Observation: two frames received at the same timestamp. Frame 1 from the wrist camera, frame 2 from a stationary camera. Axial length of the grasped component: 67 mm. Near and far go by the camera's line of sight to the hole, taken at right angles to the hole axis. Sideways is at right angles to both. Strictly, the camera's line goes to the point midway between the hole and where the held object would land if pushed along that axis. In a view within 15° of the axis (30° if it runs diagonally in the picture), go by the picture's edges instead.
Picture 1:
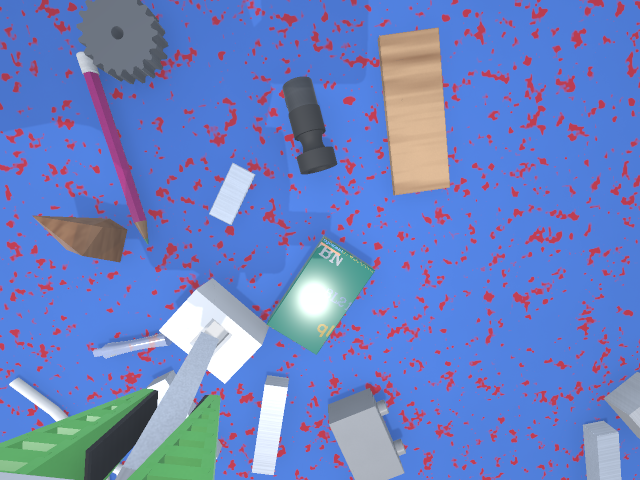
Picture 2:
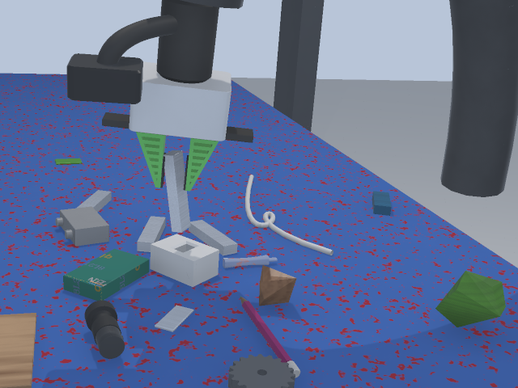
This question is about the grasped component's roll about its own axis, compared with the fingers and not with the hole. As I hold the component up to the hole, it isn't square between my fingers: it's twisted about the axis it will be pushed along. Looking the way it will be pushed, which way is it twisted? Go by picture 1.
Clockwise
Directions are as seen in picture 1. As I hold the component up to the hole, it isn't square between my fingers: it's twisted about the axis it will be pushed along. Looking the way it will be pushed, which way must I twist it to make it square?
Counterclockwise
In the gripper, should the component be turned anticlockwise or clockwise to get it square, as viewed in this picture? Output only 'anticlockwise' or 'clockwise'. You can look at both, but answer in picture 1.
anticlockwise
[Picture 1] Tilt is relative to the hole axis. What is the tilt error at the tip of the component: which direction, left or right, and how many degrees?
Left, 7.1°
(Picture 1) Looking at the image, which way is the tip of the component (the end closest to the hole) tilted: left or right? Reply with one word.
left
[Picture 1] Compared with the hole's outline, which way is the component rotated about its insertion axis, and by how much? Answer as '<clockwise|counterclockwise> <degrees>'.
counterclockwise 12.5
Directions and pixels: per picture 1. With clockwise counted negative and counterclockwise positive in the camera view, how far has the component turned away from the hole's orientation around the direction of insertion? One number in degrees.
+12.5°
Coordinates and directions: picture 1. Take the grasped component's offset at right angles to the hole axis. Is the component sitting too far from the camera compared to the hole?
No
